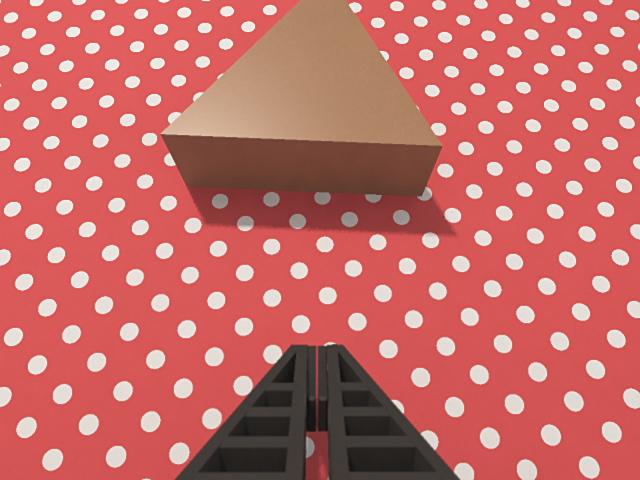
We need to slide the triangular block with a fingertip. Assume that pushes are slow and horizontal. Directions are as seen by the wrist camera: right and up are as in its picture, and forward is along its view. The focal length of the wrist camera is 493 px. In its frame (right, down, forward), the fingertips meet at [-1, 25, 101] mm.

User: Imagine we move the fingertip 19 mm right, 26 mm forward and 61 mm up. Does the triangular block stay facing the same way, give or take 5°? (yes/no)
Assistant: no

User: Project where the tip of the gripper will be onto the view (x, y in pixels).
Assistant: [389, 97]

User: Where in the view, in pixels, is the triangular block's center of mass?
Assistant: [311, 110]

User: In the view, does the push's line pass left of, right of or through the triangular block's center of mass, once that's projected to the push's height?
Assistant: Right of it
